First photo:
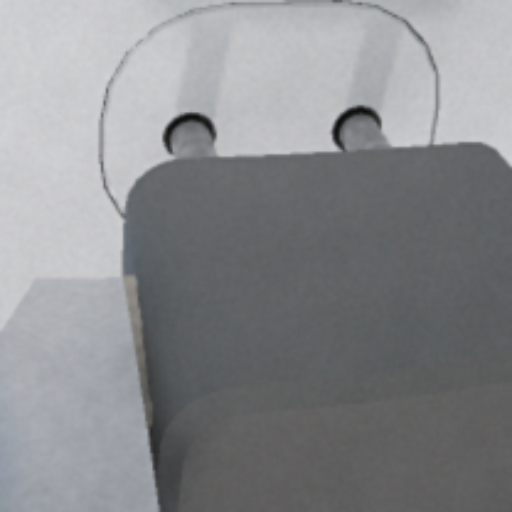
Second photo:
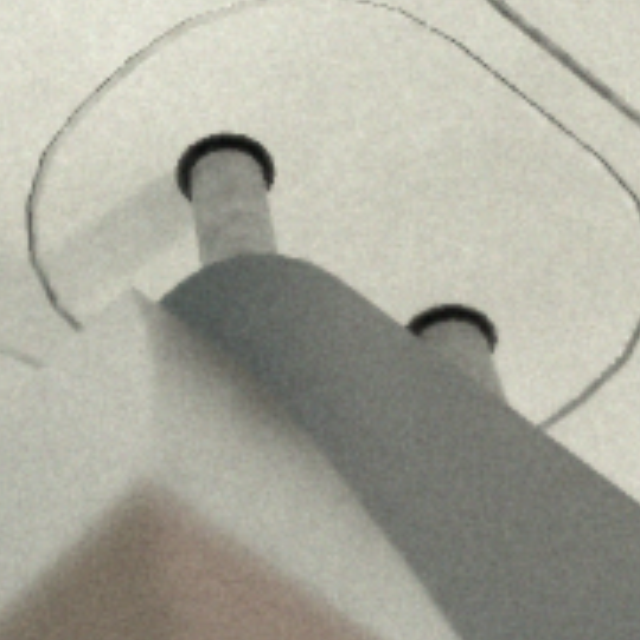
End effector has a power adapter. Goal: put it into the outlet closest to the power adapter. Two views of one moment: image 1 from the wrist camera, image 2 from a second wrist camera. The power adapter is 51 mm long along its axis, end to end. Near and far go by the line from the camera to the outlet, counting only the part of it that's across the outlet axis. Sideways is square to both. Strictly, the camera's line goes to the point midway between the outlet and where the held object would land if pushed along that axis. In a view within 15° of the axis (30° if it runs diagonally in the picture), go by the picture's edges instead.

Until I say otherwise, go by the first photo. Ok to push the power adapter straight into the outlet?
Yes. It's lined up and straight, so slide it straight in.
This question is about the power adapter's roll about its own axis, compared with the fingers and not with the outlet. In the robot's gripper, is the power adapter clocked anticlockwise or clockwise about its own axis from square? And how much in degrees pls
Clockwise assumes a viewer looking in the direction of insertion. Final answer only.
0°
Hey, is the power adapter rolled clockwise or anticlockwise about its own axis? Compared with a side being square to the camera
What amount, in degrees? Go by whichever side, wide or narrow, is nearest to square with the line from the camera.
clockwise, 27°
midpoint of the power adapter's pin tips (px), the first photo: (275, 134)
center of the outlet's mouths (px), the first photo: (274, 133)
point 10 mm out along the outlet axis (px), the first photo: (295, 177)
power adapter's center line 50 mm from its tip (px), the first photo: (424, 453)
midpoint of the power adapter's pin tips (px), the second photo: (339, 260)
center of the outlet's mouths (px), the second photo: (339, 258)
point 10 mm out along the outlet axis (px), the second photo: (367, 372)
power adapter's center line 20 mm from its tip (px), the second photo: (402, 512)
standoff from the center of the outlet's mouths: 0.2 mm
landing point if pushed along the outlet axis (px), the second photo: (339, 258)
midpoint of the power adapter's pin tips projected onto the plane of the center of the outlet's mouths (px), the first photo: (274, 133)
